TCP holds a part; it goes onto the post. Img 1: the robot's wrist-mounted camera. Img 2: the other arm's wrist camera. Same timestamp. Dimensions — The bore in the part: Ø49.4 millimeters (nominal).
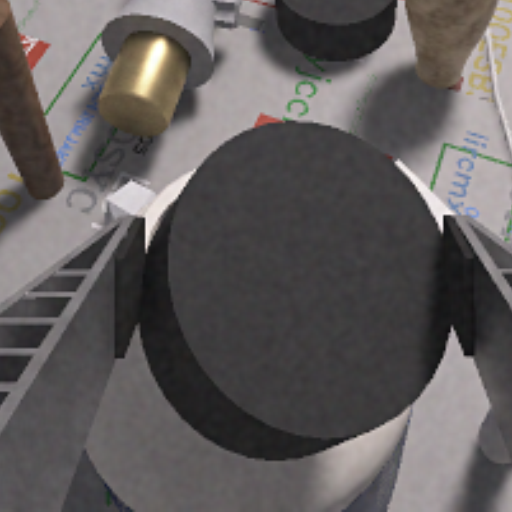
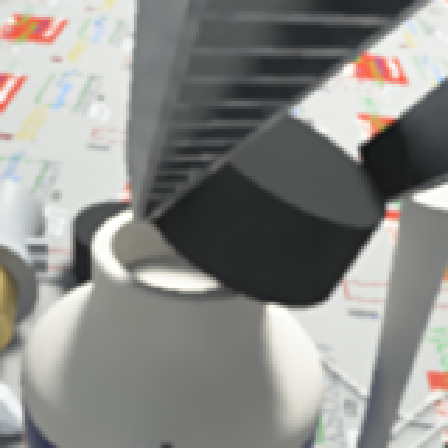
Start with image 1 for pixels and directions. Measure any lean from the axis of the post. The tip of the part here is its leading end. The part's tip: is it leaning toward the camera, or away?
away

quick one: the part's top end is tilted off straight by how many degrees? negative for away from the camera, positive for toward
+10°

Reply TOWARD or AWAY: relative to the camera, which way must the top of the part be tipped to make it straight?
AWAY

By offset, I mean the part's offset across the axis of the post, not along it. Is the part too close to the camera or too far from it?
Too close

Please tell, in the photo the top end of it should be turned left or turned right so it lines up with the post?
left

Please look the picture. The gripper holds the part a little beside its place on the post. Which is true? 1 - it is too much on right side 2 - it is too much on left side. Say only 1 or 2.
1
